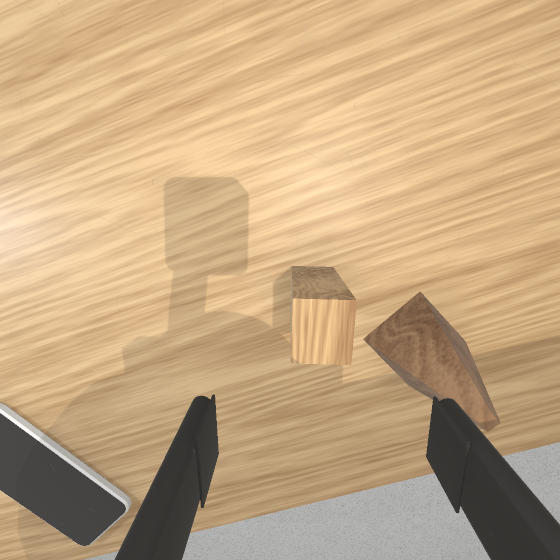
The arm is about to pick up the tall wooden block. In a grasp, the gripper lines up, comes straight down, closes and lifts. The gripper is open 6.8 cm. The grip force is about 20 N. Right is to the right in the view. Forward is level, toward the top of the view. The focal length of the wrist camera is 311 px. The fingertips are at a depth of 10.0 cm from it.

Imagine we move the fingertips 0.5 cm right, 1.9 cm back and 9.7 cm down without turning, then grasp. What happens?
It's held firmly, and lifts cleanly.

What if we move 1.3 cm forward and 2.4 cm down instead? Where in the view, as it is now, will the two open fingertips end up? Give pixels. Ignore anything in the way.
(229, 355) and (406, 356)

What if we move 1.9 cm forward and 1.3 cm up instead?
(203, 396) and (458, 399)
